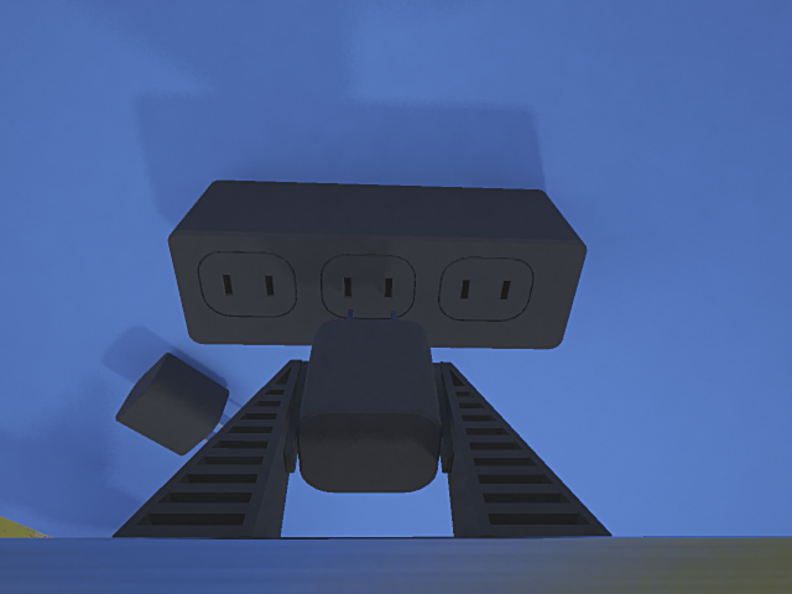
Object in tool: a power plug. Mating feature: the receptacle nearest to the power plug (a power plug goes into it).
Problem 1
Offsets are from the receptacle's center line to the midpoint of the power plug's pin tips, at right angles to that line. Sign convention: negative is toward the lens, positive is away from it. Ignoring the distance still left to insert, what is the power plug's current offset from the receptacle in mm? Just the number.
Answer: 5

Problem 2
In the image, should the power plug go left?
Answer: Yes
